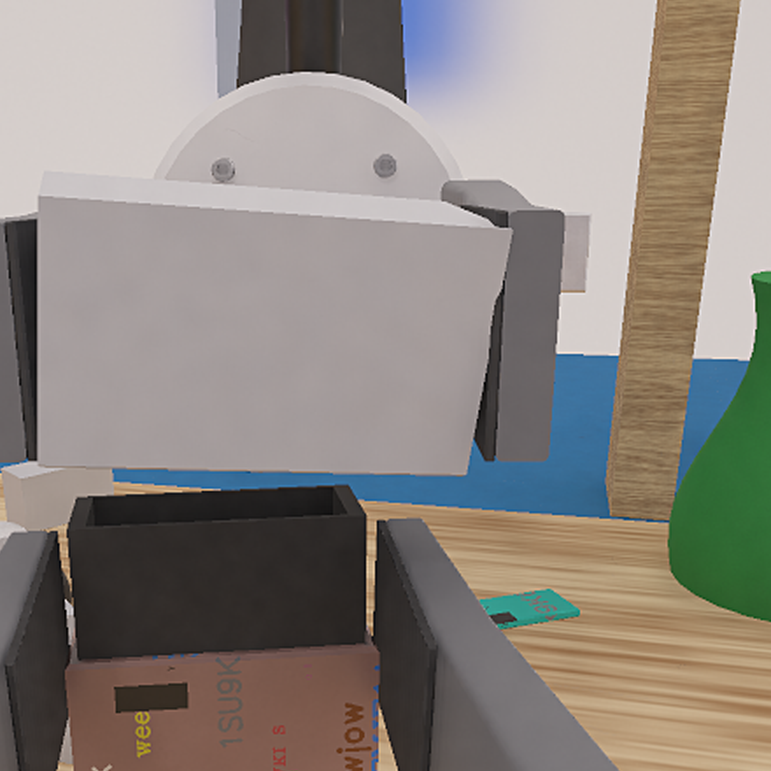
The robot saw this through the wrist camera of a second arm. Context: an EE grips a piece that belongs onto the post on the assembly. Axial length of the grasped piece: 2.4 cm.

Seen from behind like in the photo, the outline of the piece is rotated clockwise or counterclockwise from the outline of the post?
counterclockwise
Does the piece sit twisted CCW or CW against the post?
It sits twisted 5° CCW.
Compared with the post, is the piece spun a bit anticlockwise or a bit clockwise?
anticlockwise
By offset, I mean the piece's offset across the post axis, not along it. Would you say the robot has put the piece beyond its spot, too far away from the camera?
No
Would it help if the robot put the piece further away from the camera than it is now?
Yes
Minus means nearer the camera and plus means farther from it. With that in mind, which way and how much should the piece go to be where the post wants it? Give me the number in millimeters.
+21.2 mm
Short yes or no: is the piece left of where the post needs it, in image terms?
No
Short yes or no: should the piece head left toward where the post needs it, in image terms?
Yes
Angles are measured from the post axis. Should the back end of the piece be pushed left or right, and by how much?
Left, 6°
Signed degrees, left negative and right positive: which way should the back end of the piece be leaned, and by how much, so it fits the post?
-6°
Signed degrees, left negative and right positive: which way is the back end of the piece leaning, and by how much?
+6°
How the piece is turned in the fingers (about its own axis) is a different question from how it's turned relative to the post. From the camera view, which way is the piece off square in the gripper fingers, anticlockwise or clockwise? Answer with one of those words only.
anticlockwise
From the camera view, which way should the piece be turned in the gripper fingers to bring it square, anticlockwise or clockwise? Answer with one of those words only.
clockwise
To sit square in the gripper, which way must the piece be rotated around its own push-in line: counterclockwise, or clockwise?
It must be rotated clockwise, by 14 degrees.
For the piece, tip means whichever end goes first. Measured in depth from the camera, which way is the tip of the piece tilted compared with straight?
Away from the camera
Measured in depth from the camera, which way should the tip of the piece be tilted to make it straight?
Toward the camera
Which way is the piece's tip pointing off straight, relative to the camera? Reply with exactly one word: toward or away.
away
